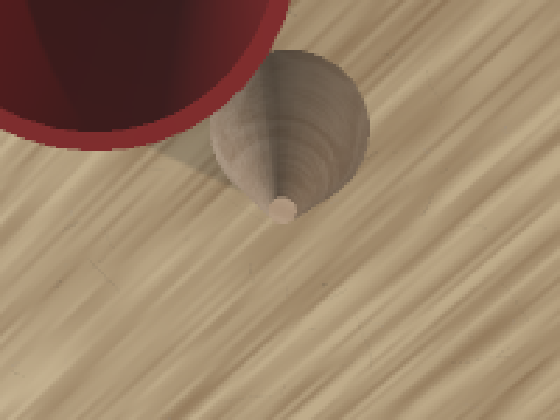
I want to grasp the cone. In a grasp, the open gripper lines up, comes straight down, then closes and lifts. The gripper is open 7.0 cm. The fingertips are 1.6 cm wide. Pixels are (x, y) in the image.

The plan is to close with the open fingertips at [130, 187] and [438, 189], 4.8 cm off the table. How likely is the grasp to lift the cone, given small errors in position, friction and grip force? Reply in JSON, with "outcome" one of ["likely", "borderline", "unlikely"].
{"outcome": "likely"}
